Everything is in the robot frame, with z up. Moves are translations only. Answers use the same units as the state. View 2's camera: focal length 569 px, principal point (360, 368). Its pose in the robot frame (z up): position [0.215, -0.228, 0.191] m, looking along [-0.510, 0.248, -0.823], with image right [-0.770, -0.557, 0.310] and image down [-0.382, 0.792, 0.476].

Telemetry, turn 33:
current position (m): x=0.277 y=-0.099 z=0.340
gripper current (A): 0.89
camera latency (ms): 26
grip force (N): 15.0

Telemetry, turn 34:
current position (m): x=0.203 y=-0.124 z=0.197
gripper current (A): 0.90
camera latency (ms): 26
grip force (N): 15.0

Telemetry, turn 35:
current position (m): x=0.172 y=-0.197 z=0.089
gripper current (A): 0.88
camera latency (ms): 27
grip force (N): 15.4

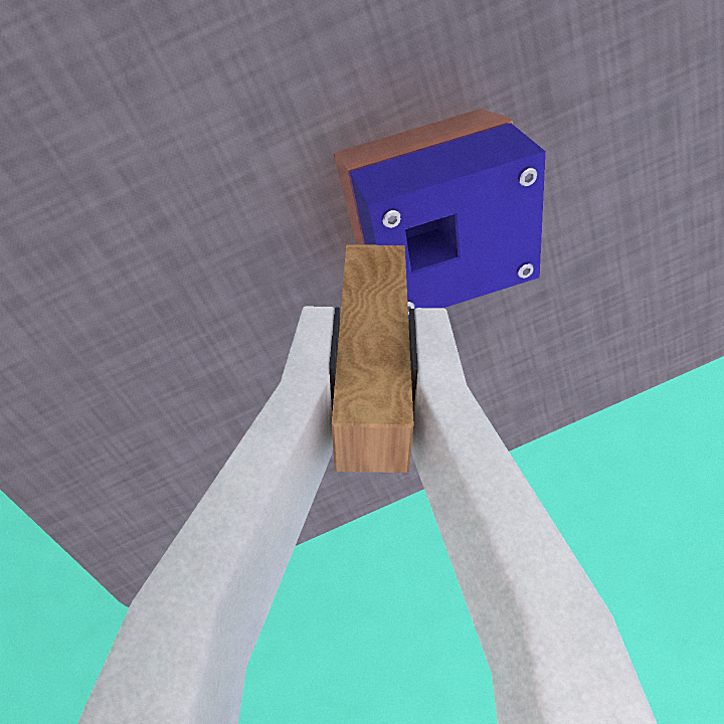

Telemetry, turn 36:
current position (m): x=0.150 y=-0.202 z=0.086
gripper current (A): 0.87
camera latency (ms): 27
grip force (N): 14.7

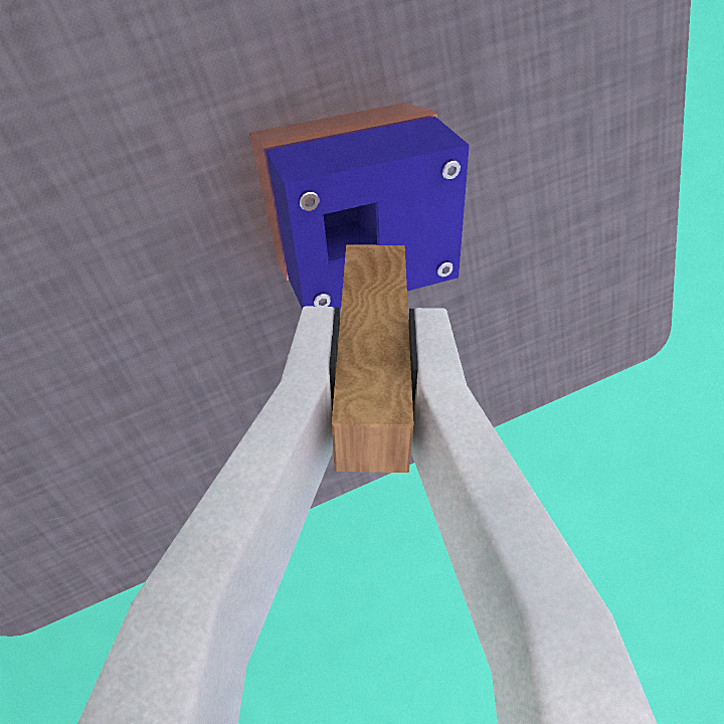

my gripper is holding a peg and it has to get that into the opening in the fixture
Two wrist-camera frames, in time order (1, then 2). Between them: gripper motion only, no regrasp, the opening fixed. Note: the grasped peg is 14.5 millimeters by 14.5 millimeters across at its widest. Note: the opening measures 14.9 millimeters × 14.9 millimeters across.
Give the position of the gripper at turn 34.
x=0.203 y=-0.124 z=0.197

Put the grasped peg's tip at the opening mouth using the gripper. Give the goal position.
x=0.153 y=-0.205 z=0.068

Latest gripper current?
0.87 A

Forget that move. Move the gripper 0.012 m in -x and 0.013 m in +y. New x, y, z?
x=0.138 y=-0.189 z=0.086
